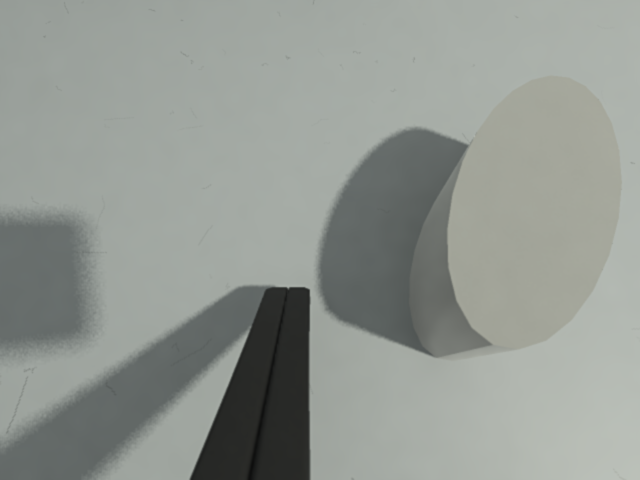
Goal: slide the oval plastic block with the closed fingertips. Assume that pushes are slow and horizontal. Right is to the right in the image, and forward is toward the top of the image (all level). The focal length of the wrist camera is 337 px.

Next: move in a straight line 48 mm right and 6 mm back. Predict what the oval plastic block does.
It slides, and turns counterclockwise by about 20° (seen from above).
